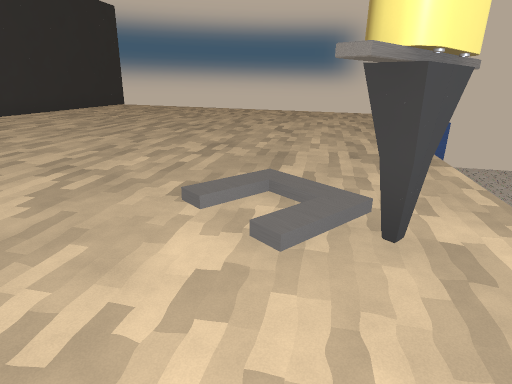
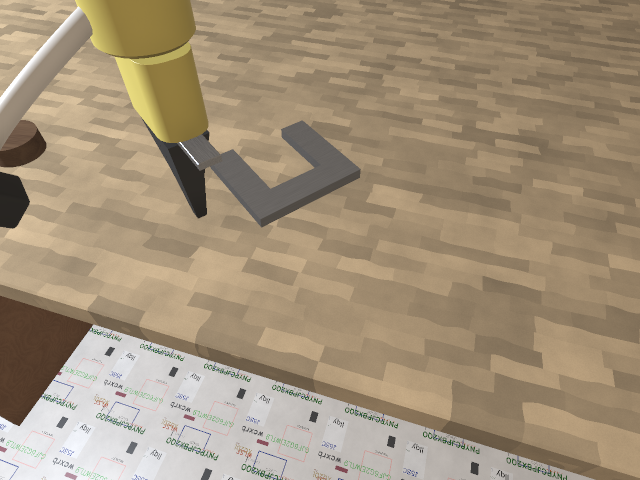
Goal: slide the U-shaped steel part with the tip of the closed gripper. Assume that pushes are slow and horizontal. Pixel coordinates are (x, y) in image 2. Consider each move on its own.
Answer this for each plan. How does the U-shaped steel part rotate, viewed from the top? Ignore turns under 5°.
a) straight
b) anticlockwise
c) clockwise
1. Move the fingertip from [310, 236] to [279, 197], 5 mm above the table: c
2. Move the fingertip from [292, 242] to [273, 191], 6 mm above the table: c
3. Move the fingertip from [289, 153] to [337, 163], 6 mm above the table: c
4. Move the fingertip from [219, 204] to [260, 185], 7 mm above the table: a
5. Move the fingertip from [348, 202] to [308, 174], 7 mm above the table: b
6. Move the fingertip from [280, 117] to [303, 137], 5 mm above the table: c
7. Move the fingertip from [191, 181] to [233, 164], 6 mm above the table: c
